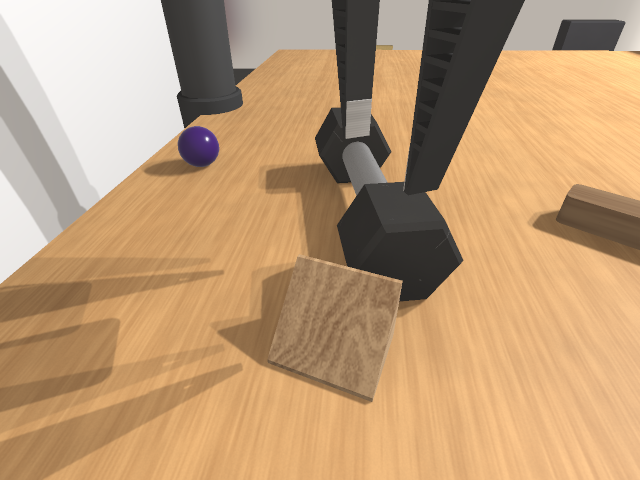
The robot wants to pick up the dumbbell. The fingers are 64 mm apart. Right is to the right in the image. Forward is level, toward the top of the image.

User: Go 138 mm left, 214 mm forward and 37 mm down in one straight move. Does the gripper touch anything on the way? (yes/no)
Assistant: no
